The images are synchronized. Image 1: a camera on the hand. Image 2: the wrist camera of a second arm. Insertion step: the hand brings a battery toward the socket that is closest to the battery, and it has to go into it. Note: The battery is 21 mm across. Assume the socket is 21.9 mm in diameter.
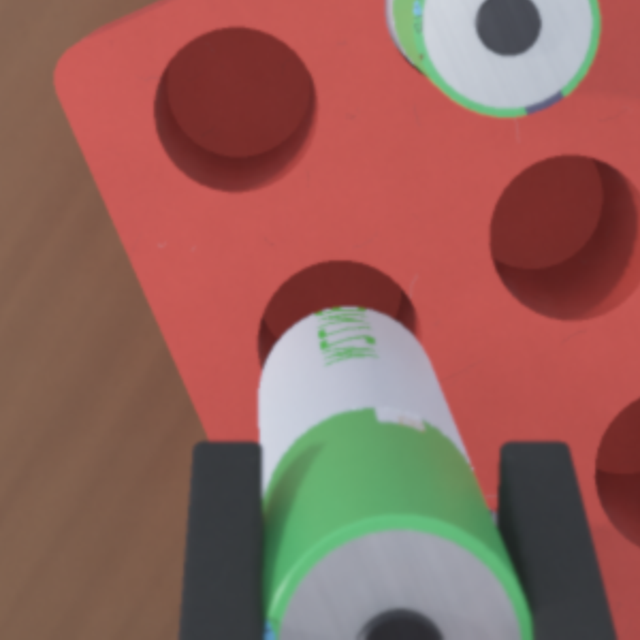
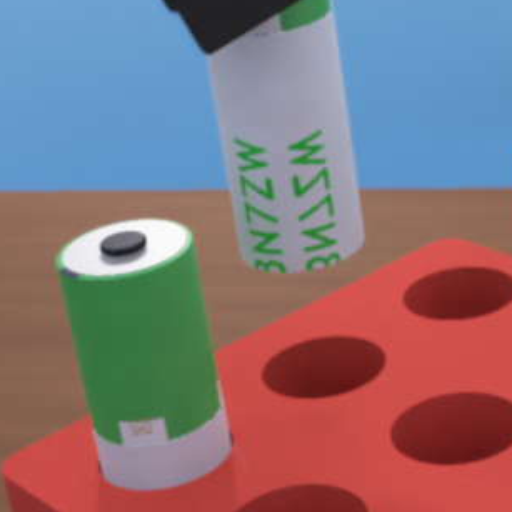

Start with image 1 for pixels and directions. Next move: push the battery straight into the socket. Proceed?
Yes. It's lined up and straight, so push it straight in.
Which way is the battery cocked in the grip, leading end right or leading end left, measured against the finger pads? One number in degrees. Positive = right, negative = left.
-1
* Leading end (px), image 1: [347, 396]
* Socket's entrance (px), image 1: [340, 343]
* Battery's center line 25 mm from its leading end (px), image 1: [361, 465]
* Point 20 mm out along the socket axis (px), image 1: [348, 385]
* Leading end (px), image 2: [302, 246]
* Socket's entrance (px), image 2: [323, 366]
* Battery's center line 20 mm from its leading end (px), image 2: [285, 137]
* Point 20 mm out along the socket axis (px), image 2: [307, 263]
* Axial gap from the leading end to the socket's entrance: 23.3 mm
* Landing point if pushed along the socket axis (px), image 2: [321, 366]
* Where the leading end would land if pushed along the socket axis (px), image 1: [338, 346]
